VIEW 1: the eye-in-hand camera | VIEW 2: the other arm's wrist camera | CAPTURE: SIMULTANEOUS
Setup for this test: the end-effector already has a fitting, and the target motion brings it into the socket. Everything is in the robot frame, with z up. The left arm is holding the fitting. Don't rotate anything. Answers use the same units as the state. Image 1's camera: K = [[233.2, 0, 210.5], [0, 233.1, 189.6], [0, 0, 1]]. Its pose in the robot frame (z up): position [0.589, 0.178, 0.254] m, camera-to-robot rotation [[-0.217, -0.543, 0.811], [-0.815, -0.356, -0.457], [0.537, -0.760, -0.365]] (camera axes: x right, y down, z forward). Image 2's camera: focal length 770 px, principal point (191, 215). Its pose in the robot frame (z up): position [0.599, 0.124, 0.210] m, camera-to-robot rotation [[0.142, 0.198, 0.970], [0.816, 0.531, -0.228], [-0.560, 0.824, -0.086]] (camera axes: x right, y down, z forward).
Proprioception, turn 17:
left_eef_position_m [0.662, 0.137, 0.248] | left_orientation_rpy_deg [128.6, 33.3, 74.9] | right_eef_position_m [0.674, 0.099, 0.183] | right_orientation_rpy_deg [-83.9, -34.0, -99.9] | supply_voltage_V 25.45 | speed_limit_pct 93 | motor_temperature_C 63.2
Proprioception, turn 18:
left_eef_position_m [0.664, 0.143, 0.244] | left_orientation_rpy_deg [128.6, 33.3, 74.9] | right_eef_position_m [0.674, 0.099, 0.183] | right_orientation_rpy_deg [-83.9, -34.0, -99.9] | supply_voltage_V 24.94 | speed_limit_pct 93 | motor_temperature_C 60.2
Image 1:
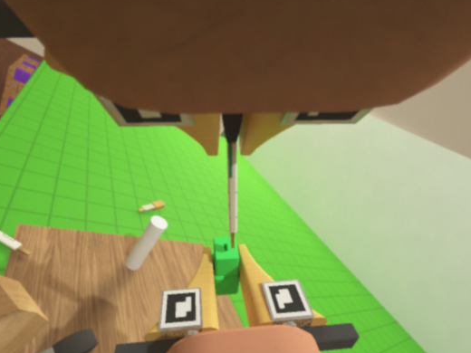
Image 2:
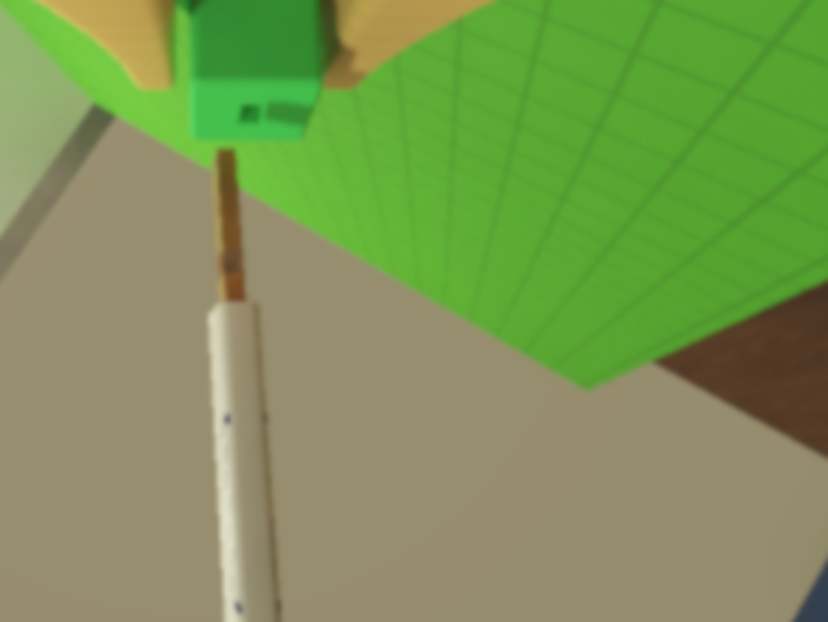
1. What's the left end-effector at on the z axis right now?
0.244
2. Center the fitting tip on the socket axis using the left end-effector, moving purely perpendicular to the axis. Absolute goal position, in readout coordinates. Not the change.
[0.668, 0.145, 0.243]
